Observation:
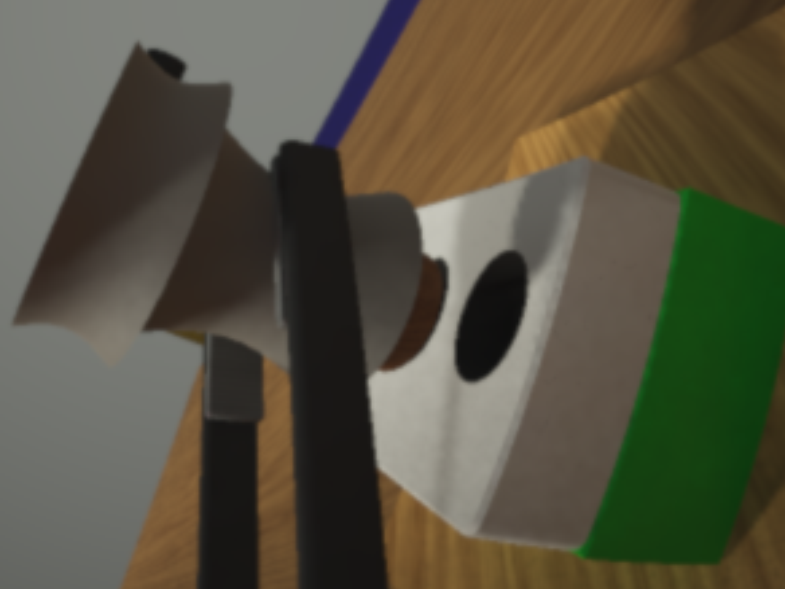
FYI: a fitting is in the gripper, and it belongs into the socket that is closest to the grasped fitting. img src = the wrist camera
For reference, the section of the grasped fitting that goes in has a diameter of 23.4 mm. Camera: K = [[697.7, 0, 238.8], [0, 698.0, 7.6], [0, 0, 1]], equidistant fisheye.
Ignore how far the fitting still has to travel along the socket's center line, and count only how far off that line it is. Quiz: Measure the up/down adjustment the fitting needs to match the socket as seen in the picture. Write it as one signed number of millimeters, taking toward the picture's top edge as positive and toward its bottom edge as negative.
+4 mm
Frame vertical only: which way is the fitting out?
Toward the bottom
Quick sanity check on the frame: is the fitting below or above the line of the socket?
Below
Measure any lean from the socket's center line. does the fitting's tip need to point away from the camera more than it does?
no
